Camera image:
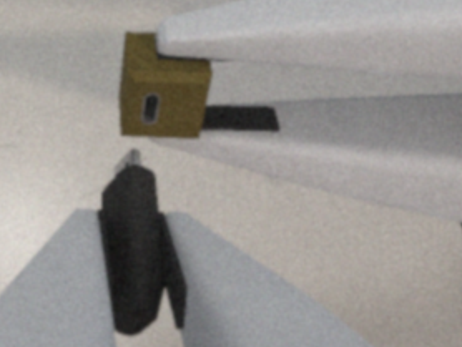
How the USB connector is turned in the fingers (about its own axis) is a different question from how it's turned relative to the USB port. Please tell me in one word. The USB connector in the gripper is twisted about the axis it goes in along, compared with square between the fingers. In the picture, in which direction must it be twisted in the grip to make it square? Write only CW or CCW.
CCW
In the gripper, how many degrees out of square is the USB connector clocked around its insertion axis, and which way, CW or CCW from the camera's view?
28° CW
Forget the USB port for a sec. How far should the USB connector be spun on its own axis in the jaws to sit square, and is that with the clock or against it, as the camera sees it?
28 degrees against the clock
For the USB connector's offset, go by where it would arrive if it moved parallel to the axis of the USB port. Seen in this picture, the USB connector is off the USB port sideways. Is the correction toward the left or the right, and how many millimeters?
Toward the right, 6.1 mm
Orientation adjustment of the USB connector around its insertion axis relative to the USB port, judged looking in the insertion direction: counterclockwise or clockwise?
counterclockwise
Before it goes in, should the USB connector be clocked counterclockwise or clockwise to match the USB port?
counterclockwise
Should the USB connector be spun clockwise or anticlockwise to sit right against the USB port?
anticlockwise
